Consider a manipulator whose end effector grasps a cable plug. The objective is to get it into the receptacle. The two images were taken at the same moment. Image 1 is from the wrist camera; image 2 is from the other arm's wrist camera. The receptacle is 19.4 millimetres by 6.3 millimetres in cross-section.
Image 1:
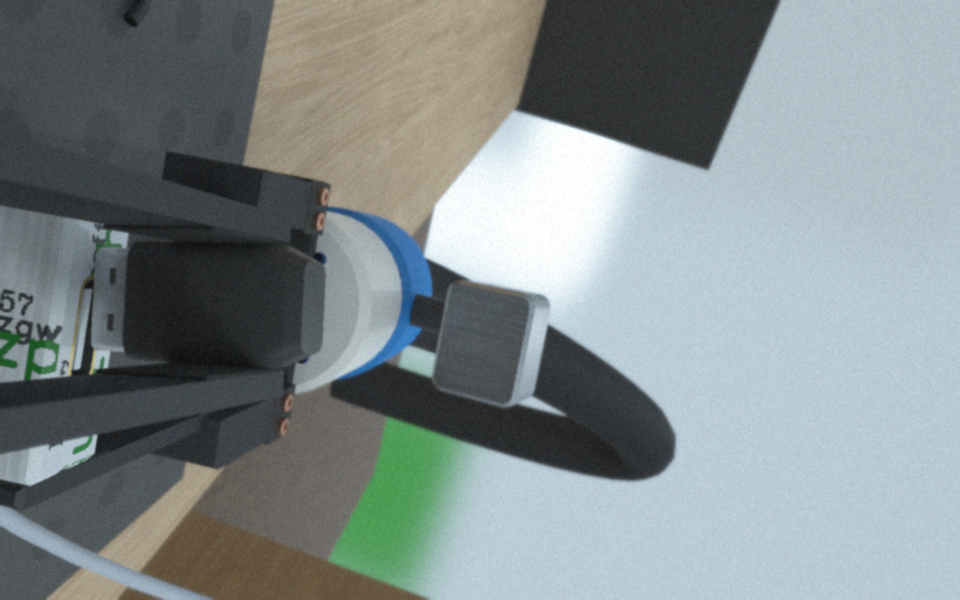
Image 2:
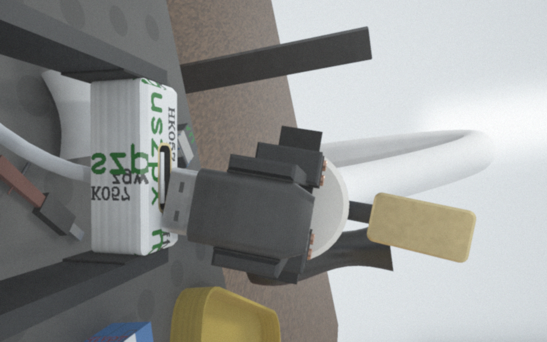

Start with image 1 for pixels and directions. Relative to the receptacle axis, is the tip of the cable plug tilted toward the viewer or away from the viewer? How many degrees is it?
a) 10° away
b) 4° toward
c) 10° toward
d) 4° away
a
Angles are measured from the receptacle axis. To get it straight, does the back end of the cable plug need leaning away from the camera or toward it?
Away from the camera
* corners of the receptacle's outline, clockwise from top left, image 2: (159, 144), (170, 145), (170, 209), (159, 211)
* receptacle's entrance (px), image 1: (87, 330)
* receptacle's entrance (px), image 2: (165, 177)
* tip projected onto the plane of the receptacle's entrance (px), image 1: (94, 297)
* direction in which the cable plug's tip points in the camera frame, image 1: [-0.98, -0.04, 0.22]
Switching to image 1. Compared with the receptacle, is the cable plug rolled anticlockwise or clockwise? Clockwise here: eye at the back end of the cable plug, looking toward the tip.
clockwise
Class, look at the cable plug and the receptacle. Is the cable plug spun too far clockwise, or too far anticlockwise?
clockwise
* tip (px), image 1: (103, 298)
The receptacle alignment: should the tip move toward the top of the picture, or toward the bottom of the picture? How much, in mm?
6 mm down
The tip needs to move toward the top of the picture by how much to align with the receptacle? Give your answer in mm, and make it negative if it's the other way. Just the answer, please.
-6
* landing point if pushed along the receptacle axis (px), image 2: (163, 198)
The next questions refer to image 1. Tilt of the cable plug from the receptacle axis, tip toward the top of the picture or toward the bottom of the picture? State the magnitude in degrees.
8° down
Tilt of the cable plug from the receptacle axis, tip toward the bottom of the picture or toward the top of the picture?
down
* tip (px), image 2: (169, 198)
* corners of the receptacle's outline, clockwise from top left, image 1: (84, 279), (104, 278), (89, 377), (68, 383)
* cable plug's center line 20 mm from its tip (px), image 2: (234, 210)
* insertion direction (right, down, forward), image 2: [-0.96, 0.00, 0.27]
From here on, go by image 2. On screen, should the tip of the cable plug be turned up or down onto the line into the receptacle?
down
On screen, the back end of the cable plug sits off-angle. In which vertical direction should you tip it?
Up
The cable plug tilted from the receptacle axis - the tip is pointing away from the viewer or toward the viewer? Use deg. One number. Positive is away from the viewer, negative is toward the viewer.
-9
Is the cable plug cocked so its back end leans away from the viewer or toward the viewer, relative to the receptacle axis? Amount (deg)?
9° away
